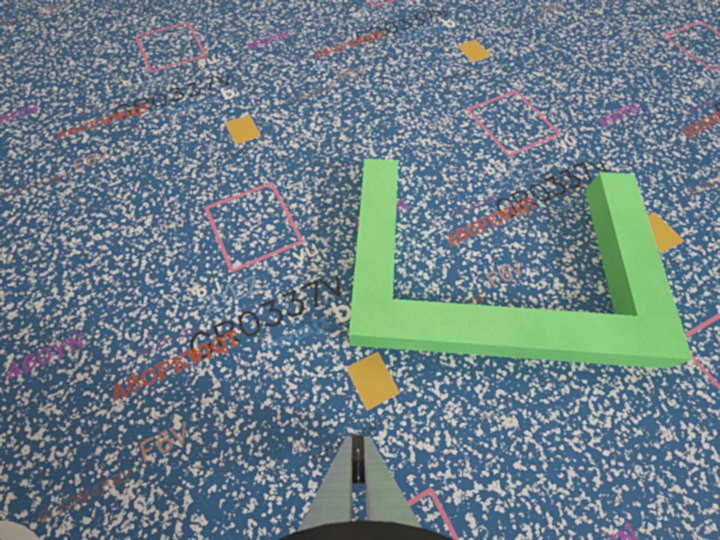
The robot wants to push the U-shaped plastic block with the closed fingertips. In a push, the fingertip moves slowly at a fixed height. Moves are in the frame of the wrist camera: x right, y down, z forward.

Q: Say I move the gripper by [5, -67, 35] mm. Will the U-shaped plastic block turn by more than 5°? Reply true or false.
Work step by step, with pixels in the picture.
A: The push goes from [357, 446] to [369, 260].
In the picture, it goes mostly up.
The center of mass is at [504, 279].
The push's line passes left of the center of mass.
Pushing up, left of the center of mass, turns it clockwise.
Answer: true

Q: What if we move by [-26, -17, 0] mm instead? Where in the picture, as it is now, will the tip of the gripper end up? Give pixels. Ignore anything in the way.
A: [284, 399]

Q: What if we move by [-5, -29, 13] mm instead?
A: [346, 355]
